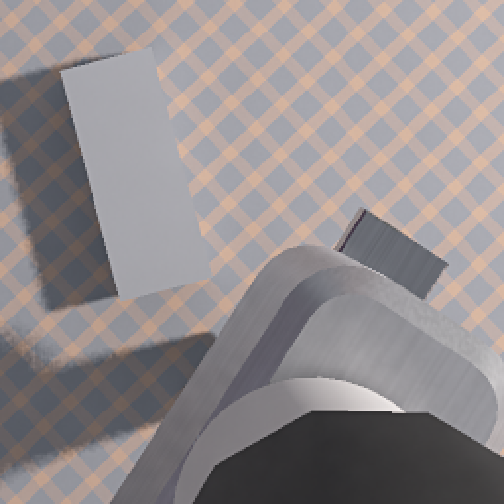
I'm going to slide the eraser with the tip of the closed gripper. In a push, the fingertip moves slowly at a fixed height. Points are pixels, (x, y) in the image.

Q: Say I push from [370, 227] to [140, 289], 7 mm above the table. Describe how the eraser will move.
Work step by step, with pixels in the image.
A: In the image, it goes mostly left.
The center of mass is at [135, 172].
The push's line passes below the center of mass.
Pushing left, below the center of mass, turns it clockwise.
Answer: It slides, and turns clockwise by about 30° (seen from above).
